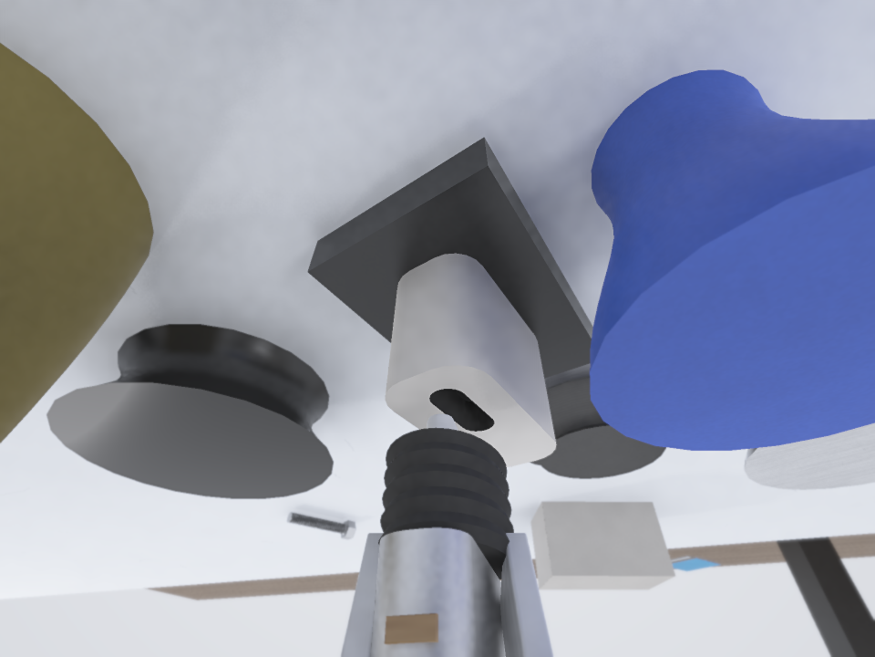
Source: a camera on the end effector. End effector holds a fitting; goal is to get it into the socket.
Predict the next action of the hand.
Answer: Turn the fitting 19° anticlockwise, as seen from its back end. Move the fitting 3 mm to the right. Then push it straight in.

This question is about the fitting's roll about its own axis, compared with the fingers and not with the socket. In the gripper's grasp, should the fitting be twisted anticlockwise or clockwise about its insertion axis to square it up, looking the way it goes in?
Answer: Clockwise
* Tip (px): [447, 434]
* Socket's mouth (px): [463, 411]
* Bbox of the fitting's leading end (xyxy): [428, 413, 465, 452]
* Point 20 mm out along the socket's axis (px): [466, 520]
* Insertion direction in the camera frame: [0.00, -0.76, 0.65]
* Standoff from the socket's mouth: 5 mm
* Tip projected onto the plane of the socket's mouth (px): [447, 410]
